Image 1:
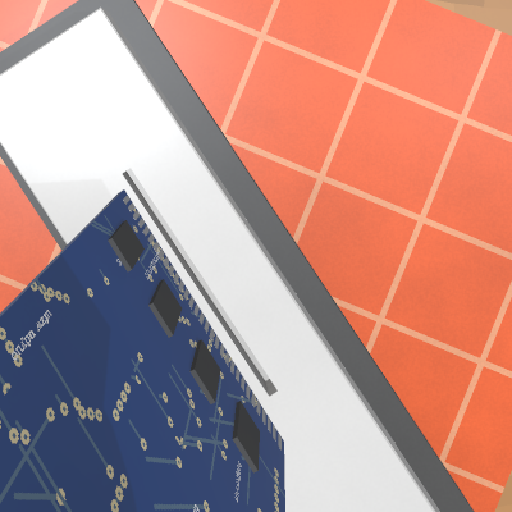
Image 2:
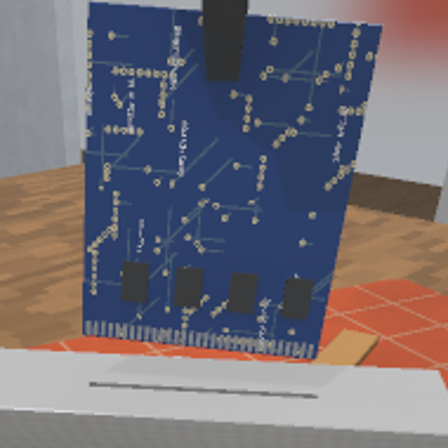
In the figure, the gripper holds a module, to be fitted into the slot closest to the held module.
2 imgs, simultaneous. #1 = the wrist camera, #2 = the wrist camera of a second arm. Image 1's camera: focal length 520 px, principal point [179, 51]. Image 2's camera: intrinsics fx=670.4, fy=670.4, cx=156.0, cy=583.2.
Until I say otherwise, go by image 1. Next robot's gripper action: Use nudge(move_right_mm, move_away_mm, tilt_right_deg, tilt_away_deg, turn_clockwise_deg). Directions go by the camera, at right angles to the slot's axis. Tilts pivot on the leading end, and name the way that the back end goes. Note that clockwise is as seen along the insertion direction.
nudge(0.5, -2.0, 10, -2, 0)
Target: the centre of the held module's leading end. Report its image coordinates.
[199, 313]
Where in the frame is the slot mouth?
[199, 281]
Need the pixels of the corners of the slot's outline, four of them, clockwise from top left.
[122, 174], [131, 169], [277, 389], [268, 395]
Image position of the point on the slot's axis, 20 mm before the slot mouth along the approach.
[202, 323]
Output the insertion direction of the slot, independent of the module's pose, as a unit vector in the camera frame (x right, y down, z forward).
[0.01, 0.01, 1.00]
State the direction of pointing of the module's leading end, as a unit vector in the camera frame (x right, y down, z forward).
[0.18, -0.04, 0.98]
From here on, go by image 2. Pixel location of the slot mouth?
[201, 390]
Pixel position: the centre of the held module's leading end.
[198, 346]
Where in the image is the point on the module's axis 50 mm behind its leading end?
[221, 124]
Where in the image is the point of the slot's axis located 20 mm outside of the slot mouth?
[204, 318]
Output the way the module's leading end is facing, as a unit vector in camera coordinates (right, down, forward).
[-0.08, 0.84, 0.53]
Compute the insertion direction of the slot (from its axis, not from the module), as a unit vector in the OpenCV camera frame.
[0.00, 0.75, 0.66]
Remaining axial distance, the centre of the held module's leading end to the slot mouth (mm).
11.8 mm
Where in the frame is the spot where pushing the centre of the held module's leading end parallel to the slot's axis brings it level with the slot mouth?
[196, 387]
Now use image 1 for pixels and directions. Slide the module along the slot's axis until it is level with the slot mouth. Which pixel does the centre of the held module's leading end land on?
[198, 290]
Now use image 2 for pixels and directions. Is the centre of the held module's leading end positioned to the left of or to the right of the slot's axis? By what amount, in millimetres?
Left, 1.4 mm
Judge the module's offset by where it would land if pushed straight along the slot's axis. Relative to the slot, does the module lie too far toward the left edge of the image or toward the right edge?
It lies too far toward the left edge.
